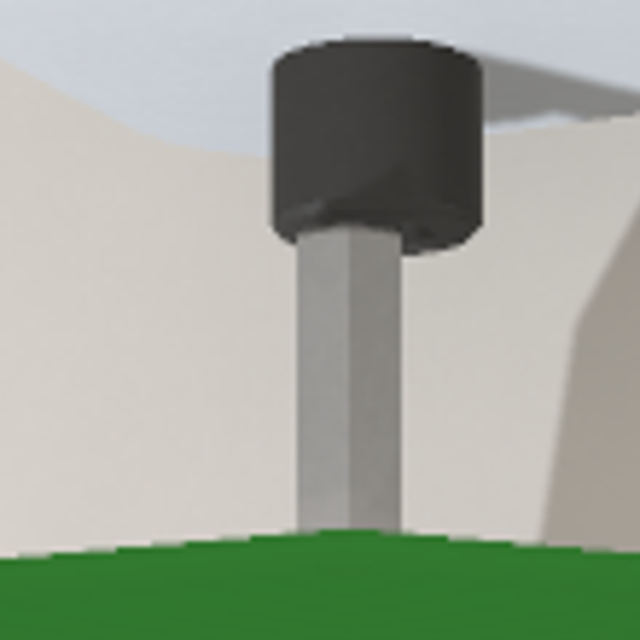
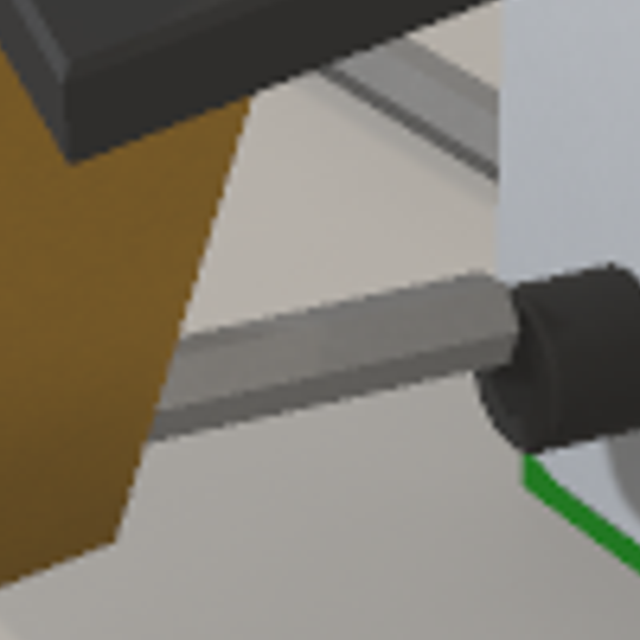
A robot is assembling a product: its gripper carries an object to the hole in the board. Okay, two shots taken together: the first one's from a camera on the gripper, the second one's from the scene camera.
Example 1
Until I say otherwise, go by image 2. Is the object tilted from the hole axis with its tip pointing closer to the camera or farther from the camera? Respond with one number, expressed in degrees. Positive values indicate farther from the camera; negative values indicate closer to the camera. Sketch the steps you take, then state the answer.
If it were straight, the object would be seen about 62° from end-on
It's seen about 62° from end-on
Its tail end leans 62 - 62 = 0°
Answer: 0
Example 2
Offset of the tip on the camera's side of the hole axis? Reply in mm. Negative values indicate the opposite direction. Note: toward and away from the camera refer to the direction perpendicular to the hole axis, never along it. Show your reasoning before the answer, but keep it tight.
Image 2: tip at (499, 316), hole at (510, 372)
Image 1: tip at (349, 236), hole at (376, 233)
Let g be the gap along the axis, d the offset away from image 2's camera, and s the offset downward in image 2
s ≈ -3.3 mm
In image 2 it looks -0.1 mm out along the axis: 0.88 g + 0.47 d = -0.1
In image 1 it looks -1.2 mm across the axis (right is positive): -0.61 d + 0.79 s = -1.2
Solving: g = 1.1 mm, d = -2.3 mm
Answer: 2.3
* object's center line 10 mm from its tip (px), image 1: (349, 456)
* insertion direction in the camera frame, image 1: [0.00, -1.00, 0.04]
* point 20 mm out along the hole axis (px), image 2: (202, 441)
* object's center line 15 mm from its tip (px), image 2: (267, 367)
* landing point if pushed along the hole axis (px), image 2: (516, 312)
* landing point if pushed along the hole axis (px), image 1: (349, 212)
